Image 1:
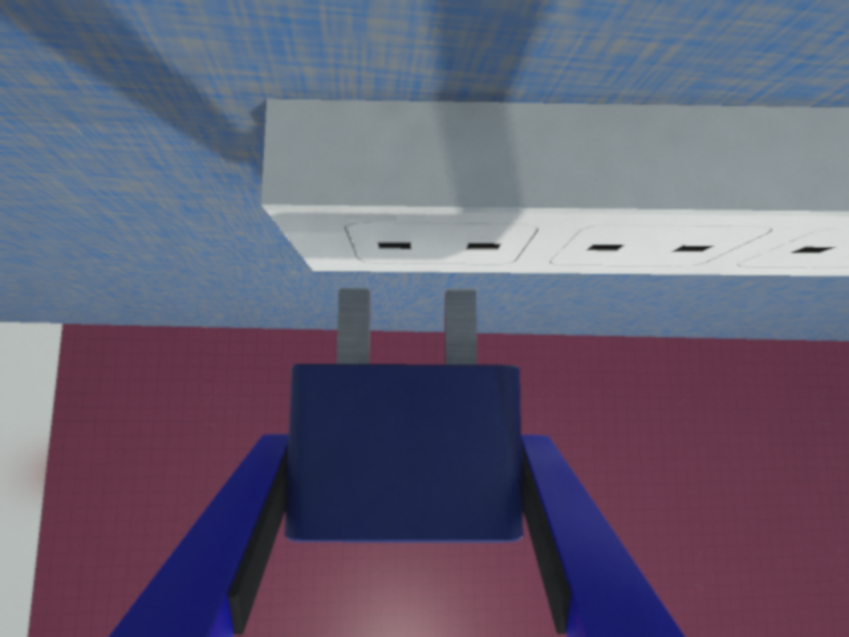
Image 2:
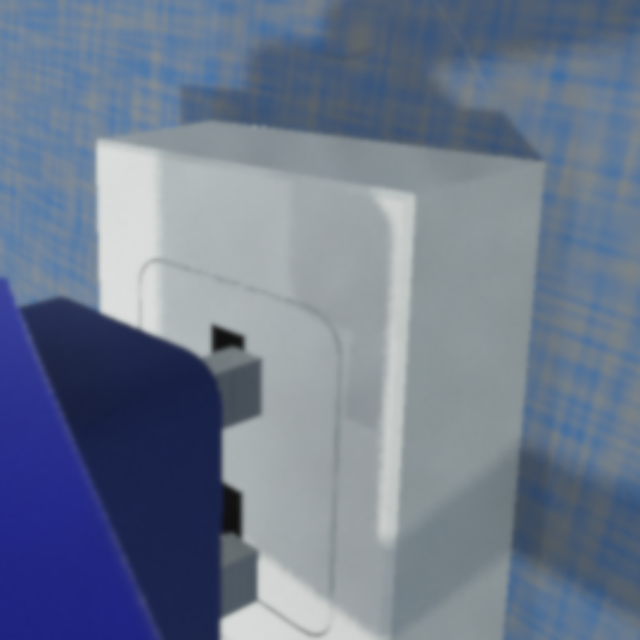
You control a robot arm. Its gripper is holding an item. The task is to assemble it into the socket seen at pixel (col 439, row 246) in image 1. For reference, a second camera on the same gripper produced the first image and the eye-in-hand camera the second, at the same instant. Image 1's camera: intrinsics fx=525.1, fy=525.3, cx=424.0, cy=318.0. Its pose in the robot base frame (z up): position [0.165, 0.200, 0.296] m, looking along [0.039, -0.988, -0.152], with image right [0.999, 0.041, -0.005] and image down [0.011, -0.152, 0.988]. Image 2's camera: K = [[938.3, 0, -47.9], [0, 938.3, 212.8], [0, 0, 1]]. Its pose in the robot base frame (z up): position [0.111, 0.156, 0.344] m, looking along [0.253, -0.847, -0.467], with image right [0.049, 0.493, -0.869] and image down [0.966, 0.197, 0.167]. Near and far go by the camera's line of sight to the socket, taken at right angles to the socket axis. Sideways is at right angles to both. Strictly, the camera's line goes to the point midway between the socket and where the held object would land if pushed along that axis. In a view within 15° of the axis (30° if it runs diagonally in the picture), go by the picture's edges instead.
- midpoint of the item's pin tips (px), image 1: (407, 289)
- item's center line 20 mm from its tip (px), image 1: (406, 386)
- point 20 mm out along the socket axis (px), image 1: (439, 326)
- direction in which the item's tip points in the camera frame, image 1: [0.01, -0.99, 0.15]
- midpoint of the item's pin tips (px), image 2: (249, 474)
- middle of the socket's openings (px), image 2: (226, 436)
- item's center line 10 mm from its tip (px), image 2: (178, 503)
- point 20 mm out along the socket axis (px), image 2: (107, 481)
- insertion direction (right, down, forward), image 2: [0.87, -0.17, 0.47]
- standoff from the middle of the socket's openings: 14.9 mm
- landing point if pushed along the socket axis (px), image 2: (342, 436)
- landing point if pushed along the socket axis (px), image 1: (408, 221)
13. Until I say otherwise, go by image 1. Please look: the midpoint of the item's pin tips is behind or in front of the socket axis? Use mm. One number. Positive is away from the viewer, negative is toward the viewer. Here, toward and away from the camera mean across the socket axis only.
-18.0
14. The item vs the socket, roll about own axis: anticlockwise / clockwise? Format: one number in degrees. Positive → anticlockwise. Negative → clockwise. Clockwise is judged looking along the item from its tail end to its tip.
0
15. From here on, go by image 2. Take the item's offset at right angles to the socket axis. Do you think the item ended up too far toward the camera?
Yes
